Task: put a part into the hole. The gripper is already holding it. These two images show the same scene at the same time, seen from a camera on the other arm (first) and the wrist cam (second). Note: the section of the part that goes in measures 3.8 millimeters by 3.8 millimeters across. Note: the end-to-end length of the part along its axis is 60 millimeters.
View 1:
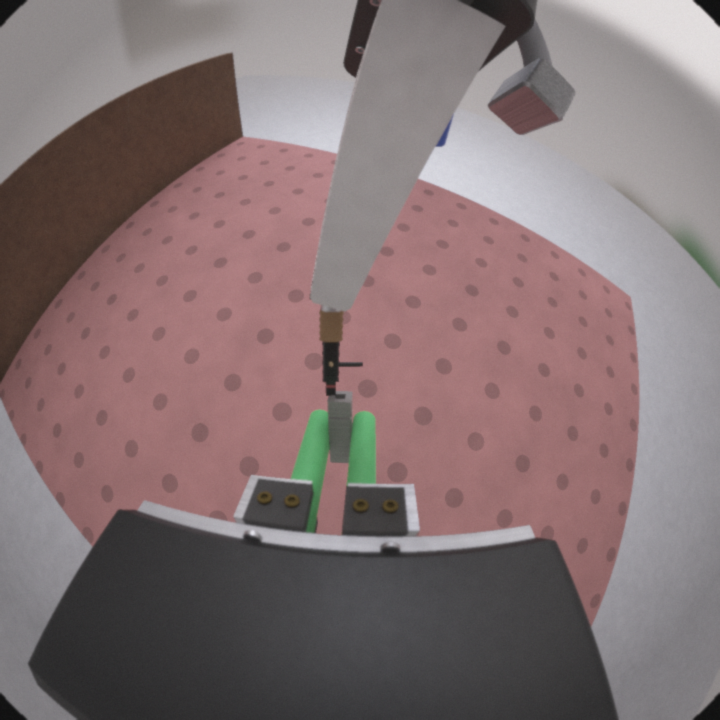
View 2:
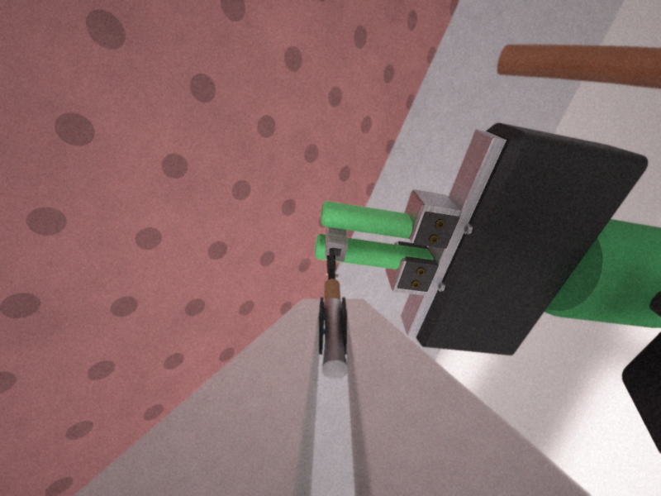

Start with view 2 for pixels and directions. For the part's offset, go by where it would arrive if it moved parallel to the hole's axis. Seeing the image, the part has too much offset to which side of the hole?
The left
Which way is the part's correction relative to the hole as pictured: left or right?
Right
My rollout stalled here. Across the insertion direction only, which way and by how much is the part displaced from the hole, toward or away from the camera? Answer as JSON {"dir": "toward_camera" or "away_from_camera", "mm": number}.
{"dir": "away_from_camera", "mm": 3.4}
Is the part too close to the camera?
No.
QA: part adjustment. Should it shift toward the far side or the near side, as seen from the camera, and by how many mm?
Near side, 3.4 mm
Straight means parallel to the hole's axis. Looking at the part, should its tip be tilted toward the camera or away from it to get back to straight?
toward
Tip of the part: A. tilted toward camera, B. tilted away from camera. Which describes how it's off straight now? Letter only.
B
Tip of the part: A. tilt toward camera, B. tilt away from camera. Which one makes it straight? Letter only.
A
